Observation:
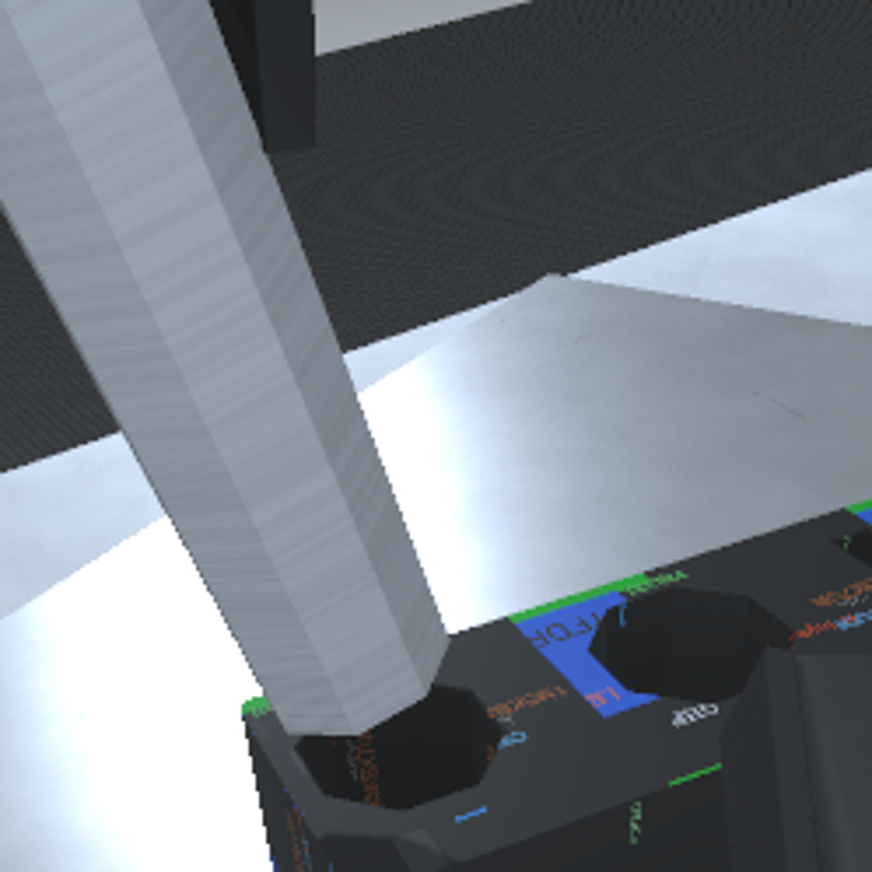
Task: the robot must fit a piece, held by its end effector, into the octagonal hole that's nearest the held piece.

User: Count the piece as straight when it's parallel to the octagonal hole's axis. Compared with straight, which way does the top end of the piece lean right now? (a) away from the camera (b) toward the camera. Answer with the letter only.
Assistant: b
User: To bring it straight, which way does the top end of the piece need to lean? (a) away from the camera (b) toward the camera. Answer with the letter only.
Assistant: a
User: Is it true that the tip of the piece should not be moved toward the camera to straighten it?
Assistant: No
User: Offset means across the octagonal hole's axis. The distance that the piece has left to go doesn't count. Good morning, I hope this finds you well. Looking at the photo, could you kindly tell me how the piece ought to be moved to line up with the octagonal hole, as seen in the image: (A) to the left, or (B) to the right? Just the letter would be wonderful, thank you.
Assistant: B
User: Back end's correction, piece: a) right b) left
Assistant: a
